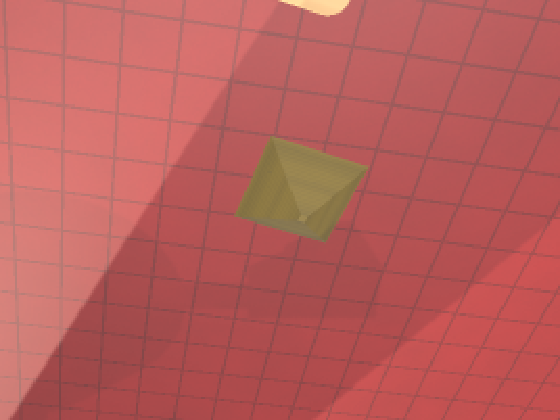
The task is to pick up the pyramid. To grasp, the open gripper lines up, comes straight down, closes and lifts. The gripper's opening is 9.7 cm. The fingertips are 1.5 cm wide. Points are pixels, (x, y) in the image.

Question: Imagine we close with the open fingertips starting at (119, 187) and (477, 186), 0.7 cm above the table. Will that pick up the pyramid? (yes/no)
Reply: no
